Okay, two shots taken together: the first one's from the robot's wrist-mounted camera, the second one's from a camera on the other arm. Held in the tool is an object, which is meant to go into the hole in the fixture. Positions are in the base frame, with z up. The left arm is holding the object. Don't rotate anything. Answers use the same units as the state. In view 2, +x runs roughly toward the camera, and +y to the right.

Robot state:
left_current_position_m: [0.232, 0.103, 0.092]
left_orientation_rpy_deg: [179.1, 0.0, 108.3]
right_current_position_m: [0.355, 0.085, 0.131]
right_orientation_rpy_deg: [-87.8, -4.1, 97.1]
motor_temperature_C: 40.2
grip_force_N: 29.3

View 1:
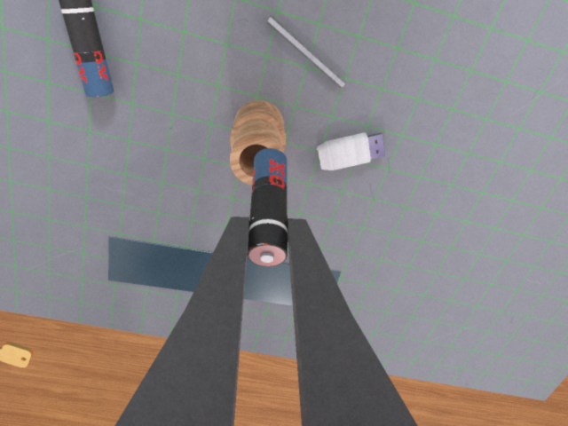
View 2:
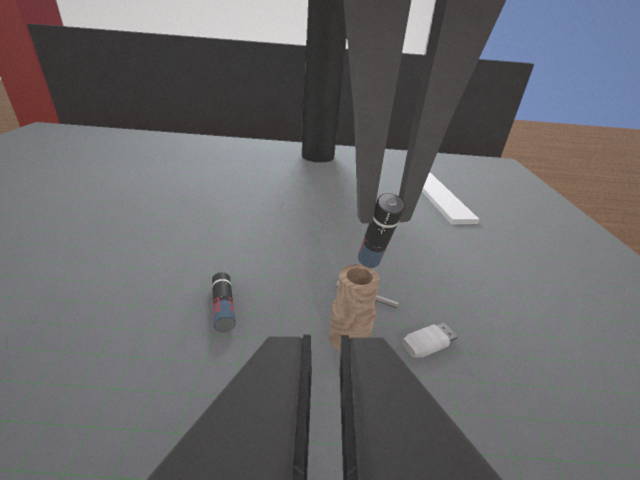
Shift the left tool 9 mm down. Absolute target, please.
[0.232, 0.103, 0.083]

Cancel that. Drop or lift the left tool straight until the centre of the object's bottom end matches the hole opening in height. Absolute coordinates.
[0.232, 0.103, 0.082]
